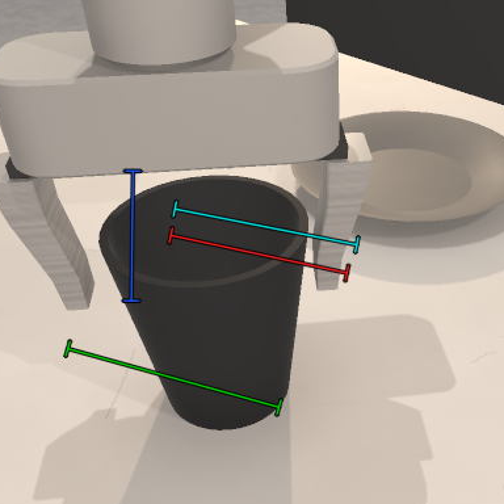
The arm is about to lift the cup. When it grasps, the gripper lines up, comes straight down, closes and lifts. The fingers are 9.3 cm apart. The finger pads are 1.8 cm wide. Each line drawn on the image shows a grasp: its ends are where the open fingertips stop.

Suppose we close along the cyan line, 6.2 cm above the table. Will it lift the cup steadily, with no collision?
No.
